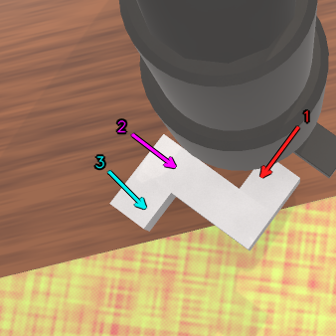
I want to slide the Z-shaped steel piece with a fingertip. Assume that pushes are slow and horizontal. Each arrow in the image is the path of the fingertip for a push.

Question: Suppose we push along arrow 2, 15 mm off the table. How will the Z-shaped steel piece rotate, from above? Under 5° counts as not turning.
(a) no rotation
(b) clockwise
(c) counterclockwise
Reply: a
